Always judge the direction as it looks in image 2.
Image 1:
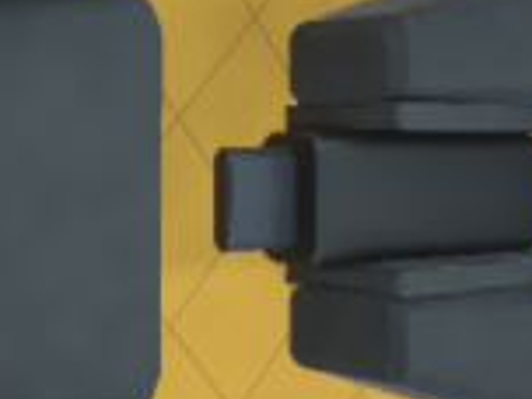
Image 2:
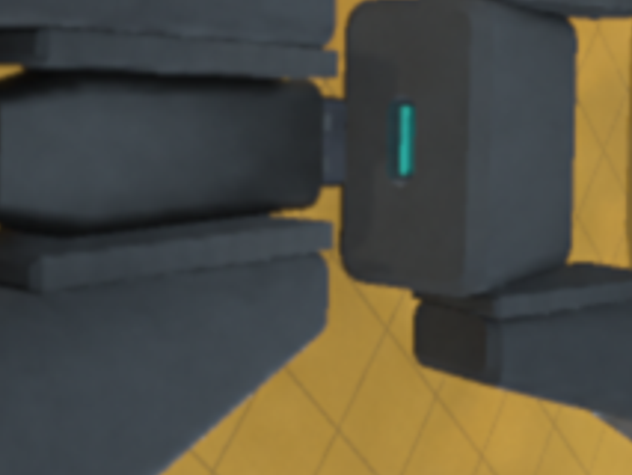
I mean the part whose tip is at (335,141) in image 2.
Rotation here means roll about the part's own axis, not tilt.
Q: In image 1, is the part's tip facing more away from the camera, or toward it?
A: toward
